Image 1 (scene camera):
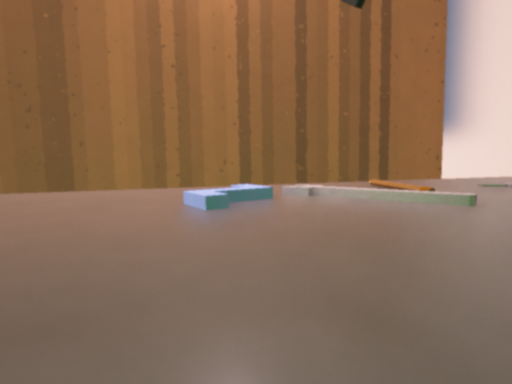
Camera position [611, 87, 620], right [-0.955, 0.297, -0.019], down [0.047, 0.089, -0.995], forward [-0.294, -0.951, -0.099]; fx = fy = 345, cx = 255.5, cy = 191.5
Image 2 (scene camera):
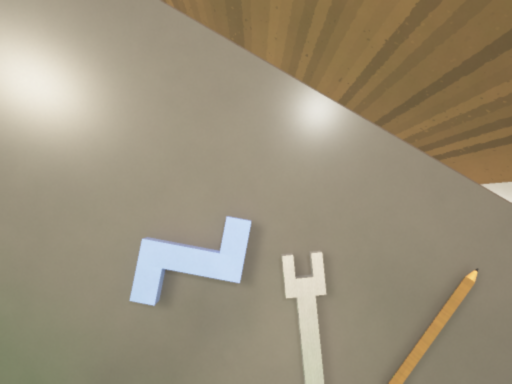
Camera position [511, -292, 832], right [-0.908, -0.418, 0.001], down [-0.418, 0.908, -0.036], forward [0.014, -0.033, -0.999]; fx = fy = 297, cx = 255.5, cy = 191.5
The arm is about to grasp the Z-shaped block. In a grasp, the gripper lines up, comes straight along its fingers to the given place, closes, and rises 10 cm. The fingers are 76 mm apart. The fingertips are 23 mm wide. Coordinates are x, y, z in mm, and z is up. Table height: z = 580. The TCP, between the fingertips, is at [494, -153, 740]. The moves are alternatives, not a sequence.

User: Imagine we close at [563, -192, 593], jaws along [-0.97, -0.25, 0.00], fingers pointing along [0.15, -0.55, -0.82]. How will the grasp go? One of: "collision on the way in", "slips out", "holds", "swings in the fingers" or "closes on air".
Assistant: holds

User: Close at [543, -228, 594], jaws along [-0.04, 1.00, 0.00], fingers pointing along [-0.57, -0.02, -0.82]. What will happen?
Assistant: A finger hits the Z-shaped block on the way in.

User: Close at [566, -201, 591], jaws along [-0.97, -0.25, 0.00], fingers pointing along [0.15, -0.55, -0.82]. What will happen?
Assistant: It's held firmly, and lifts cleanly.
